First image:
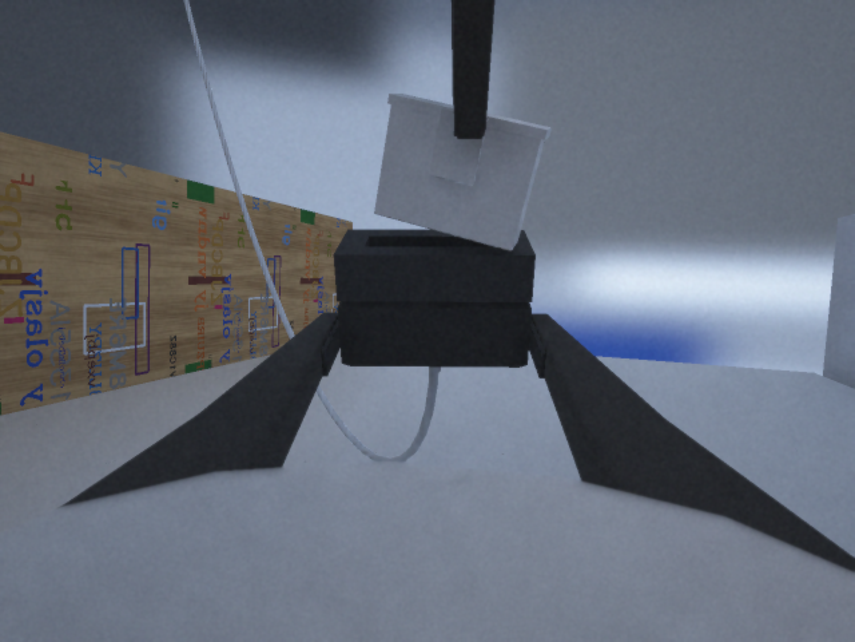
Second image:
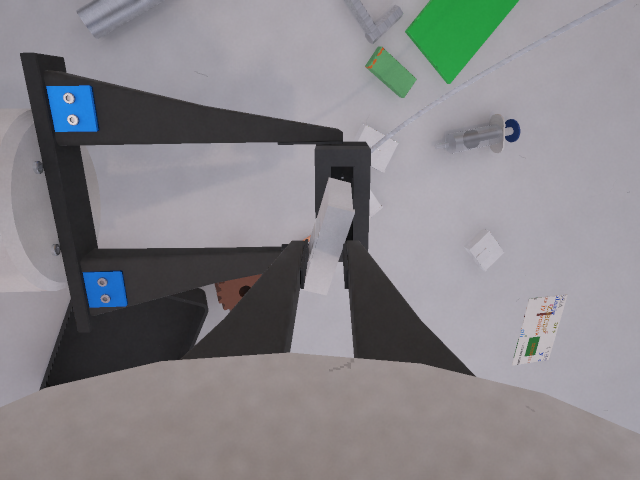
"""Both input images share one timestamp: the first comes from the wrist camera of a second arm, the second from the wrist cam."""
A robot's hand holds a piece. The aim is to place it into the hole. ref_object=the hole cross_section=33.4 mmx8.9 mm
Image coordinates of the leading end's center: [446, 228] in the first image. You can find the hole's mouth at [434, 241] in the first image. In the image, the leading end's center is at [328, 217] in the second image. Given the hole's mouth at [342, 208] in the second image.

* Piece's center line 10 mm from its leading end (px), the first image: [454, 186]
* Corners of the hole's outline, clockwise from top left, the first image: [368, 236], [501, 236], [505, 246], [364, 246]
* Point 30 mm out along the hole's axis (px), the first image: [434, 111]
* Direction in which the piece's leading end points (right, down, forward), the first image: [-0.19, 0.89, 0.41]
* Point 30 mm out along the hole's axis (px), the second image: [344, 230]
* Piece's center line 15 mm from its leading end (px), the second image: [327, 236]
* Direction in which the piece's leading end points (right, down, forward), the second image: [0.03, -0.50, 0.87]
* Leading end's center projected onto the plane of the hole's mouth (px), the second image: [328, 214]
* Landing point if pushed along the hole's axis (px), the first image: [445, 248]

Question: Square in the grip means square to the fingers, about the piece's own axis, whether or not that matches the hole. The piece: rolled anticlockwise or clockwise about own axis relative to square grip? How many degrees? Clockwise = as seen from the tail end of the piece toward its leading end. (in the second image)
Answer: 16 degrees clockwise

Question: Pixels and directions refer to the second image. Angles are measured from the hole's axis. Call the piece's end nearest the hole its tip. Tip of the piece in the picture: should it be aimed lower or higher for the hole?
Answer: lower

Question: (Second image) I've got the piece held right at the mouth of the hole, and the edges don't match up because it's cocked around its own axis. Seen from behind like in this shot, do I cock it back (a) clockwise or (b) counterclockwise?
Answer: b

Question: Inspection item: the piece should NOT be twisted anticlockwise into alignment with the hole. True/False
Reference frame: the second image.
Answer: False

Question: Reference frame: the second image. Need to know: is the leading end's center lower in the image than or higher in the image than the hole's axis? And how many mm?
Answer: 2.7 mm lower

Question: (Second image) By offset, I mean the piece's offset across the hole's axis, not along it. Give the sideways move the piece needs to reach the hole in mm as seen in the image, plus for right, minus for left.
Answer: +5.6 mm

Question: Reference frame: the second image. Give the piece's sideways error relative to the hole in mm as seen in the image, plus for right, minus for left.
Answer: -5.6 mm
